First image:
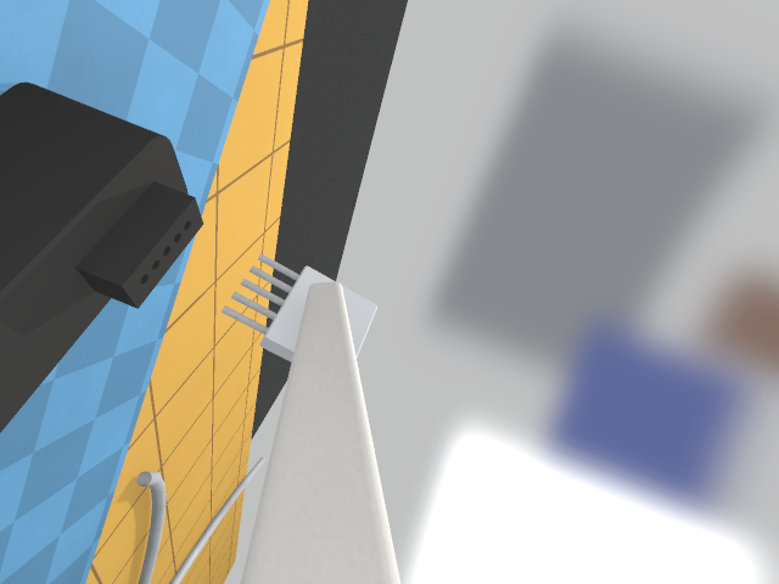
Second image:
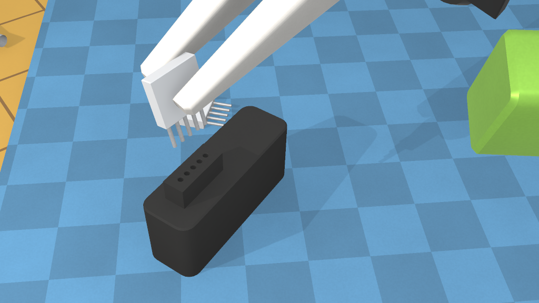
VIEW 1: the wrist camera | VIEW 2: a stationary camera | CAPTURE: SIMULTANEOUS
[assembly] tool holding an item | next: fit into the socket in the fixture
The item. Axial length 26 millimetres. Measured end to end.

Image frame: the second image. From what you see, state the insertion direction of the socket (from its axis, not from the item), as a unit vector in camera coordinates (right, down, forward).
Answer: [-0.02, 0.70, 0.72]
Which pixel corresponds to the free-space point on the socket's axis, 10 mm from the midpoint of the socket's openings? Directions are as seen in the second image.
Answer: (191, 146)
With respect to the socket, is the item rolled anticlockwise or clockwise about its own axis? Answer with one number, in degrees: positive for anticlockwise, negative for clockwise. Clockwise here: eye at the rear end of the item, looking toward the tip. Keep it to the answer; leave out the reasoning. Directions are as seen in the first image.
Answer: -7
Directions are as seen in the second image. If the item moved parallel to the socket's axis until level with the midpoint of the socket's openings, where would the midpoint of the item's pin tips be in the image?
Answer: (193, 167)
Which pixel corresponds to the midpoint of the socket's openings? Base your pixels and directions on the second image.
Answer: (193, 166)
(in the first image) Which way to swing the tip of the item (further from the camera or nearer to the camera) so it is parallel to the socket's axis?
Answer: further
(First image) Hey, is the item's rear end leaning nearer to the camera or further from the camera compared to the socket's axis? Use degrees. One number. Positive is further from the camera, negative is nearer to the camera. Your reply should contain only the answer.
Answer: 13
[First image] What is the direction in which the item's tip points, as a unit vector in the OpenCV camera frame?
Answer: [-0.85, -0.49, -0.20]
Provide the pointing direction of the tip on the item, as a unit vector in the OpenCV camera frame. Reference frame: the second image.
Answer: [0.18, 0.78, 0.59]
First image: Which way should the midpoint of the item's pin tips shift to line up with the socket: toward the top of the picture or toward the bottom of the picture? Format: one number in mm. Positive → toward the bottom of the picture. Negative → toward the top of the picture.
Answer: 0.1
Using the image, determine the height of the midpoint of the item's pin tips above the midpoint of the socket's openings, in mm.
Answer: 15.8 mm
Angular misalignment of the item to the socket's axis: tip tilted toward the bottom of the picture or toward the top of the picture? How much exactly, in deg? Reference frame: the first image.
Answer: up, 7°
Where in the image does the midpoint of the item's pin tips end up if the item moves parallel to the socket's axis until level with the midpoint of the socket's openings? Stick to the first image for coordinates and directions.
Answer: (167, 251)
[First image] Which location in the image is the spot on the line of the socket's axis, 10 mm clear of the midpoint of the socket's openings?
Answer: (214, 270)
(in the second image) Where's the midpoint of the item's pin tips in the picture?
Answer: (190, 134)
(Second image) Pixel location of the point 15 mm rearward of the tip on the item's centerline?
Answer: (178, 97)
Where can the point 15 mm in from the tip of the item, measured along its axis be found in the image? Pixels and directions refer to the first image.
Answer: (311, 318)
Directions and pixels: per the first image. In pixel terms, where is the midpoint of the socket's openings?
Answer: (167, 251)
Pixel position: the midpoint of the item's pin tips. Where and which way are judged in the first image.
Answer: (242, 281)
